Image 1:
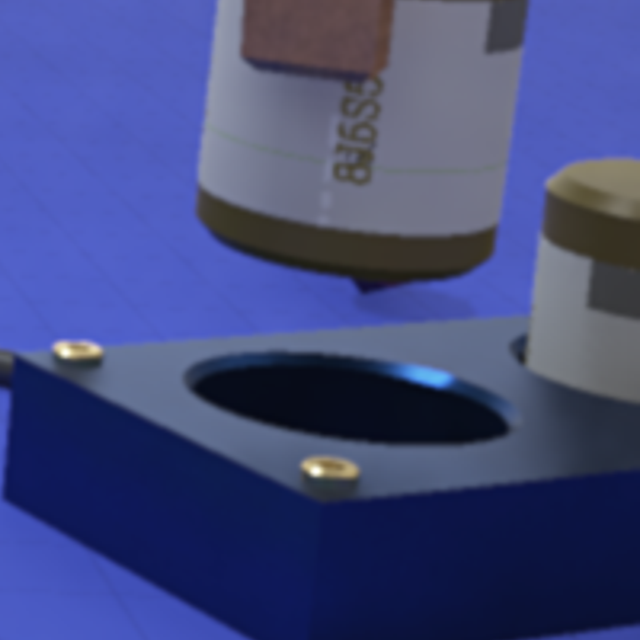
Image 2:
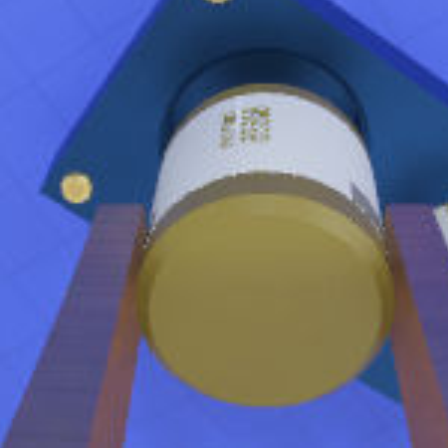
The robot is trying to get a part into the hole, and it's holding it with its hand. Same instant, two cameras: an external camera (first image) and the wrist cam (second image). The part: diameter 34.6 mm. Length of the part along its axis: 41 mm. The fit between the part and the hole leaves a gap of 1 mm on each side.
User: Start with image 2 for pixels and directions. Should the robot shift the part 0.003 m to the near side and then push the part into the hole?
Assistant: No. That move goes the wrong way. Shift the part 0.003 m to the far side. Then push it straight in.
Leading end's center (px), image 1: (340, 246)
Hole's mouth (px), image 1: (350, 396)
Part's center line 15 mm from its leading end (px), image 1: (356, 122)
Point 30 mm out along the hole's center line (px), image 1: (376, 147)
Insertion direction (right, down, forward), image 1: [-0.06, 0.99, 0.15]
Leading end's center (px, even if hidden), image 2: (266, 175)
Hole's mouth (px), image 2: (265, 149)
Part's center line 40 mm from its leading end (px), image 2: (264, 313)
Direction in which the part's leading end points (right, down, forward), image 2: [0.02, -0.45, 0.89]
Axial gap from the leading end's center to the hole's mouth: 0.018 m
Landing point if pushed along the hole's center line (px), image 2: (265, 134)
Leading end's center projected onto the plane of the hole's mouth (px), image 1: (326, 391)
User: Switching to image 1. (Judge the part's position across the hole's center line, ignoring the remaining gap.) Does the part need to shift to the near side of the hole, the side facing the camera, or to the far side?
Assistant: near
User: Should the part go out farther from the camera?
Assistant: No
